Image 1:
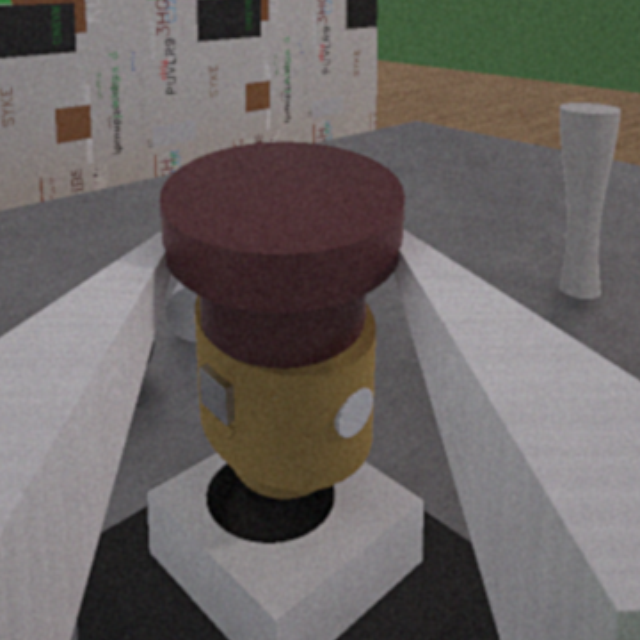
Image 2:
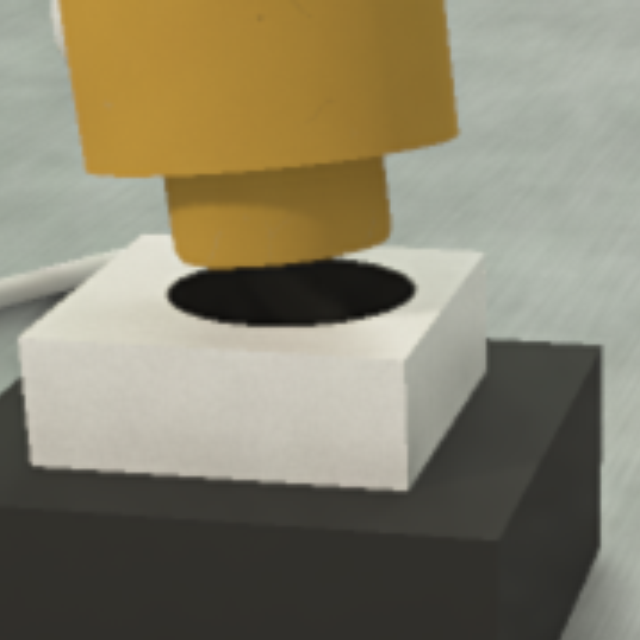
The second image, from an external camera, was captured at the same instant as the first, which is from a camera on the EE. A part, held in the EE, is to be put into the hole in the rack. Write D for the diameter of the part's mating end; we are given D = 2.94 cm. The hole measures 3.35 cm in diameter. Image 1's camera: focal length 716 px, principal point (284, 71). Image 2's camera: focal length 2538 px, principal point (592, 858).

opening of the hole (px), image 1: (270, 492)
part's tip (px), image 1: (284, 454)
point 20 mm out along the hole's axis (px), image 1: (269, 423)
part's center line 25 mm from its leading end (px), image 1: (283, 378)
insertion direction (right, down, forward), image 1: [0.01, 0.99, 0.14]
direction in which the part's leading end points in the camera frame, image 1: [0.01, 0.96, 0.30]
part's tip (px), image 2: (285, 249)
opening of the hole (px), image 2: (291, 290)
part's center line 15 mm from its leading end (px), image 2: (269, 135)
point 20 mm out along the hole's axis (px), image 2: (284, 145)
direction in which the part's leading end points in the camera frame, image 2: [0.09, 0.92, 0.37]
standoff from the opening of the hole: 7.5 mm
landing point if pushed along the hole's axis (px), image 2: (288, 303)
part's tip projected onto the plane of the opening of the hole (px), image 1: (284, 479)
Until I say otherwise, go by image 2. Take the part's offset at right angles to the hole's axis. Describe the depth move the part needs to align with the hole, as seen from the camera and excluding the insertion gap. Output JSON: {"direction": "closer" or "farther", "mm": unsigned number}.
{"direction": "farther", "mm": 6.2}
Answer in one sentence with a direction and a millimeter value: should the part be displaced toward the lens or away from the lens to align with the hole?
It should be displaced 6.2 mm away from the lens.
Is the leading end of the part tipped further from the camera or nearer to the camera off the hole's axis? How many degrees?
nearer, 8°
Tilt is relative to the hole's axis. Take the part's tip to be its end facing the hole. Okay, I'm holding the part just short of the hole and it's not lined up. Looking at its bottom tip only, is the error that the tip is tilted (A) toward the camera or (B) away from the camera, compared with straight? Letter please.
A
